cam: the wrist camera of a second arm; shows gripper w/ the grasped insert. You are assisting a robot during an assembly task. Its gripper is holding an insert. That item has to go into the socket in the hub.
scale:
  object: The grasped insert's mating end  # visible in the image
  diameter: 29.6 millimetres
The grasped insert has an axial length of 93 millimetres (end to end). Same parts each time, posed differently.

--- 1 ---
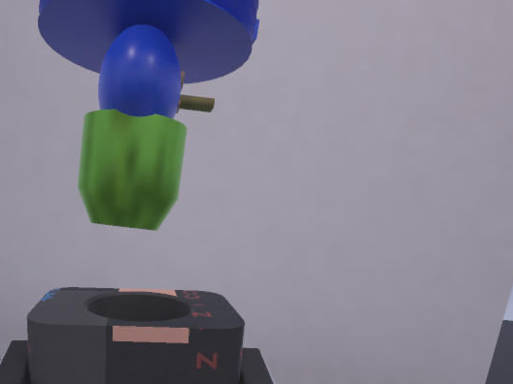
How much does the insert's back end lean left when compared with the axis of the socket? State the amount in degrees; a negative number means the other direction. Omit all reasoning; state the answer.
-5

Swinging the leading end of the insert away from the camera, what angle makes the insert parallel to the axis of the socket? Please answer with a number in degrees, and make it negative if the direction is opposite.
4

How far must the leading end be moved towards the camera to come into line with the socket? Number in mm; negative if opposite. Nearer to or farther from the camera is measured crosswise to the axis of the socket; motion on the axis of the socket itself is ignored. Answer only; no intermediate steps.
-5

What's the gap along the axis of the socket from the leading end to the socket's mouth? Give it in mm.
25 mm

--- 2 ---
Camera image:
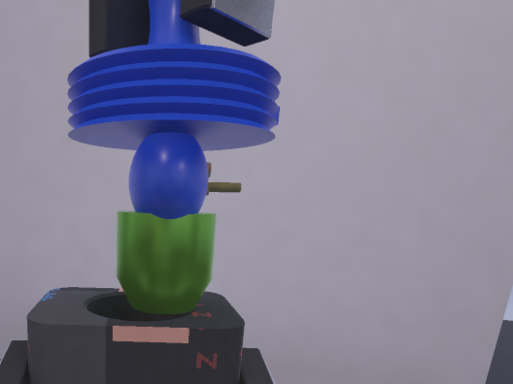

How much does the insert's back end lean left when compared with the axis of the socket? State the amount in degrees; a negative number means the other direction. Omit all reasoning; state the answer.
0

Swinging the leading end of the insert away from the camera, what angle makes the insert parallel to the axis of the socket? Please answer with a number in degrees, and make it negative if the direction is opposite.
1

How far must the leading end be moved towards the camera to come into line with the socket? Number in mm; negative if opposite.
-3

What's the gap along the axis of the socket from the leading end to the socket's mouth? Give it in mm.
1 mm

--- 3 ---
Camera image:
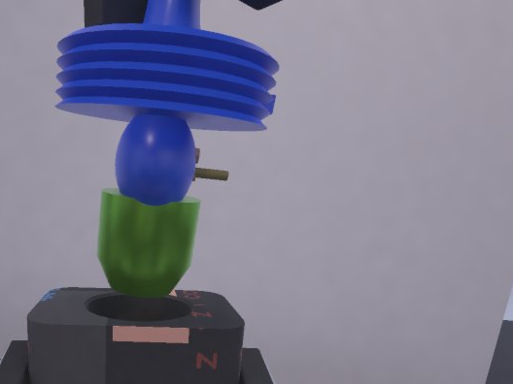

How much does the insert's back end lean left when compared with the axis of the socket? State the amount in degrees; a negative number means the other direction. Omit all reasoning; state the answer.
-5

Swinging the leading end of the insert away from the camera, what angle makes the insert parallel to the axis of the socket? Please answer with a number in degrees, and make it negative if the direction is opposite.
-5

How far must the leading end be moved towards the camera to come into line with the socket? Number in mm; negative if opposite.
0

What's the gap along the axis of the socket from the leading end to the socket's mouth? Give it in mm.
6 mm

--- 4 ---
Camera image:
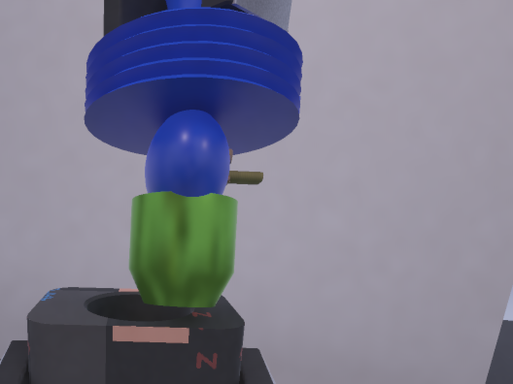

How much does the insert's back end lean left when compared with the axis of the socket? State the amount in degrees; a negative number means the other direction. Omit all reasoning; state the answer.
0

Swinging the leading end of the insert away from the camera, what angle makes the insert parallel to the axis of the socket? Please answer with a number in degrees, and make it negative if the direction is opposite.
12

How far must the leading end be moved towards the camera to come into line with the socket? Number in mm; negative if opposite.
-14

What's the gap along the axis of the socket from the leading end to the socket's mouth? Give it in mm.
4 mm

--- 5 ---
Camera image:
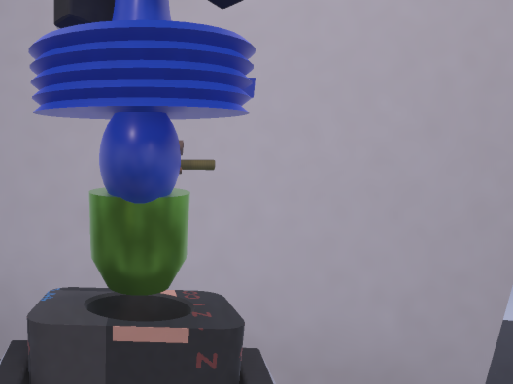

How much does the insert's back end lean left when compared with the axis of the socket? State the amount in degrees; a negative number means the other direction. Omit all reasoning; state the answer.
1

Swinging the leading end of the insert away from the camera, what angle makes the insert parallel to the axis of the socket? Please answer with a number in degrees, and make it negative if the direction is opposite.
-7

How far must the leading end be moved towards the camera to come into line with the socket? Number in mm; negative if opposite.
-1

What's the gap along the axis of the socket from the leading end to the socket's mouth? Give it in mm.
7 mm

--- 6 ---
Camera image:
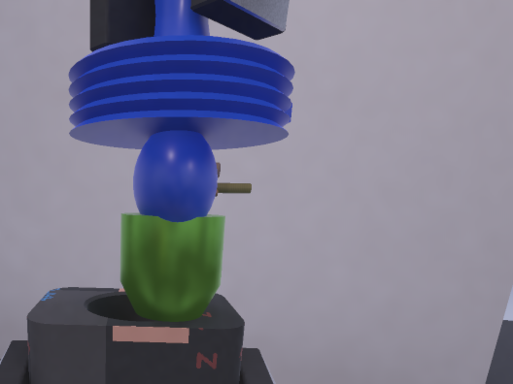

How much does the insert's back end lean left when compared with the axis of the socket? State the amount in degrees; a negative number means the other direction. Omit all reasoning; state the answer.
0

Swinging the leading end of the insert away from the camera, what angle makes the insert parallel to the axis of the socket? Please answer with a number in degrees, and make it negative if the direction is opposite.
1

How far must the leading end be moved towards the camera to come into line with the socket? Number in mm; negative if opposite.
-8

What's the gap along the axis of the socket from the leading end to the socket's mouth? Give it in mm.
0 mm

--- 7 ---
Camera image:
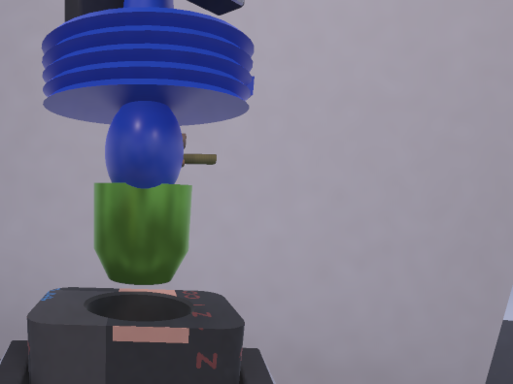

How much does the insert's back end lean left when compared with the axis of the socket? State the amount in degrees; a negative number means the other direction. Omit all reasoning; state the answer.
0

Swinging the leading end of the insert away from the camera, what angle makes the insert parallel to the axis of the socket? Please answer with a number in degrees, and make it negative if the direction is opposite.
0

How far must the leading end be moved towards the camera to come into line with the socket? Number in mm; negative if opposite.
0

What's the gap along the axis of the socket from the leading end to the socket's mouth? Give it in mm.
9 mm

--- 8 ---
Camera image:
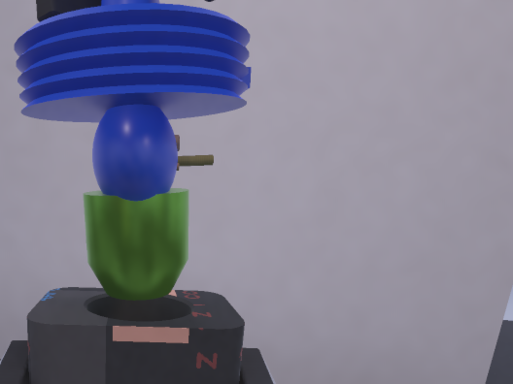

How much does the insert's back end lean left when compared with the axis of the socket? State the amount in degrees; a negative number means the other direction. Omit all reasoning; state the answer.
3

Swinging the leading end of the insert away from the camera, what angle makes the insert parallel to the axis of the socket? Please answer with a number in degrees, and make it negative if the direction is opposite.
-4

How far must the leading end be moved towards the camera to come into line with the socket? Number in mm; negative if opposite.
-7

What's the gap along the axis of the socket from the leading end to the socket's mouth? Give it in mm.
7 mm
